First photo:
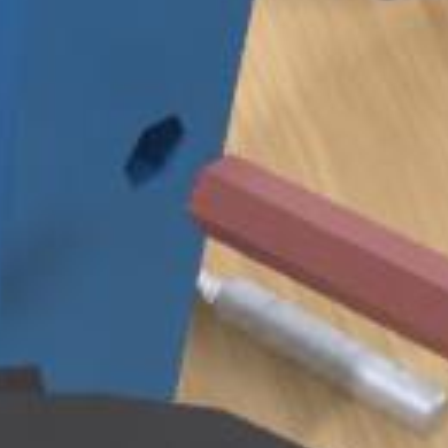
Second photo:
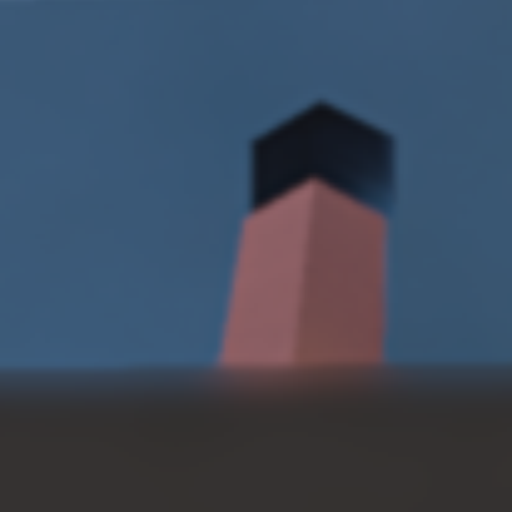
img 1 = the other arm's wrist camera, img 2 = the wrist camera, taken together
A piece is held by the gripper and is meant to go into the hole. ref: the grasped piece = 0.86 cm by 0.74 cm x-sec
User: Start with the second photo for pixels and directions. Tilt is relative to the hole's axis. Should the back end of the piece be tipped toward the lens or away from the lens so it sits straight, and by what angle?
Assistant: Away from the lens, 7°
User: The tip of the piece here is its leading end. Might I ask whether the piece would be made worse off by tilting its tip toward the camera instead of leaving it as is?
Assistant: No
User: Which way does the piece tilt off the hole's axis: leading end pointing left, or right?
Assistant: Right
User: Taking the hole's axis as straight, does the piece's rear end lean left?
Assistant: Yes
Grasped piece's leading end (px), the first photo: (209, 189)
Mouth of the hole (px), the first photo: (155, 152)
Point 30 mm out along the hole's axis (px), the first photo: (365, 305)
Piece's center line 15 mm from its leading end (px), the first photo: (328, 249)
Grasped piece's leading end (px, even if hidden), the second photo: (316, 254)
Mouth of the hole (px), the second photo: (323, 178)
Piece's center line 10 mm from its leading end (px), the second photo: (309, 315)
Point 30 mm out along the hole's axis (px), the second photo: (360, 419)
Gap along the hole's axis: 8.7 mm
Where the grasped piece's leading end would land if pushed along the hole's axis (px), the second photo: (307, 190)
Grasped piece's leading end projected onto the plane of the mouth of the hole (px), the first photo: (151, 148)
